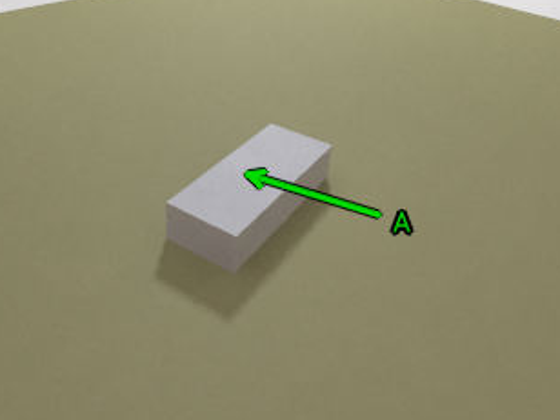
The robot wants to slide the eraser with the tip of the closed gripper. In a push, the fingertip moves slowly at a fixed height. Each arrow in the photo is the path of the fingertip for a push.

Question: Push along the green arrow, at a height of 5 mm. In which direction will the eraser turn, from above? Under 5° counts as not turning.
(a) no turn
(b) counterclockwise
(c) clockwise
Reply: b
